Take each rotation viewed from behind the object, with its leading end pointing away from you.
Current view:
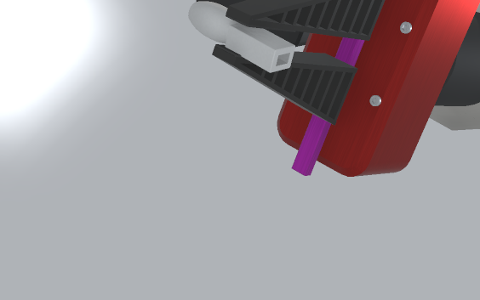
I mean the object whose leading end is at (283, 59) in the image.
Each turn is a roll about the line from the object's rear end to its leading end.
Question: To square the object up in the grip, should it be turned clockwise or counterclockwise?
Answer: Counterclockwise
